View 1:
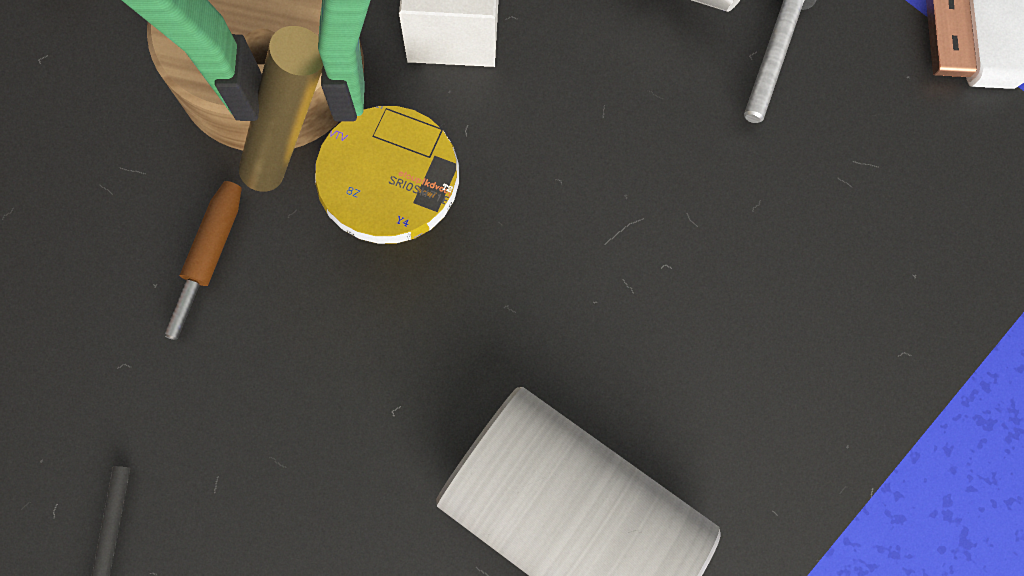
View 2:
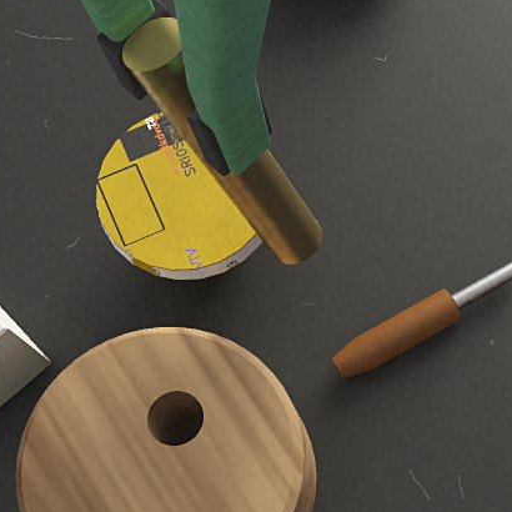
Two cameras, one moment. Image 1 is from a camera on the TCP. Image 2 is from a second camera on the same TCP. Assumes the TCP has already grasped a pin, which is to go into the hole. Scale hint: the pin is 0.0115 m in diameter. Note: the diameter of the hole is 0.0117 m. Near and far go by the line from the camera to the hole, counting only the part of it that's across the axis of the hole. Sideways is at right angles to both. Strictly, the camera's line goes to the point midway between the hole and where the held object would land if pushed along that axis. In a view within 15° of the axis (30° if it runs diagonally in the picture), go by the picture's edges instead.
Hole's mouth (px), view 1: (260, 46)
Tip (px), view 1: (261, 171)
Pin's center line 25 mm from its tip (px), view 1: (274, 128)
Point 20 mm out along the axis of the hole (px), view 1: (242, 6)
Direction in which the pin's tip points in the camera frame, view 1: [-0.37, 0.30, 0.88]
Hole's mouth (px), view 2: (175, 418)
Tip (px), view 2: (296, 240)
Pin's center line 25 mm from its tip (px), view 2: (245, 169)
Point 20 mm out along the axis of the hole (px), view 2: (152, 395)
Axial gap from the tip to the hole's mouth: 10.3 mm
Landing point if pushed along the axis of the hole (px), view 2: (302, 258)
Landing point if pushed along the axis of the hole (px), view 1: (270, 186)
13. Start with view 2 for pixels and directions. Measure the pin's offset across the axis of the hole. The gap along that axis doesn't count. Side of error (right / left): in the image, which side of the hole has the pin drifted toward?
Right
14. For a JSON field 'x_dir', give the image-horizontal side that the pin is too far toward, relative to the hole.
right
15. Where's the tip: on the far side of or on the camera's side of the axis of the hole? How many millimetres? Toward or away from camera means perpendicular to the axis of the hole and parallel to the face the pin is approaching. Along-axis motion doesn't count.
17.2 mm to the far side
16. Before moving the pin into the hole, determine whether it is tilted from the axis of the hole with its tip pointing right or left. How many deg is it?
8° right
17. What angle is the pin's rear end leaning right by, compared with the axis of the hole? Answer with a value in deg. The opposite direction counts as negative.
-8
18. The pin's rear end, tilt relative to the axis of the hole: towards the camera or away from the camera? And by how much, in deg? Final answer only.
19° away
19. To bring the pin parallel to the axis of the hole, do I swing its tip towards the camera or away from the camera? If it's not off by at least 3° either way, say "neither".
Away
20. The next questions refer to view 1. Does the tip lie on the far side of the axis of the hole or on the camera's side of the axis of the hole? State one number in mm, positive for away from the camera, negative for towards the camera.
-40.8
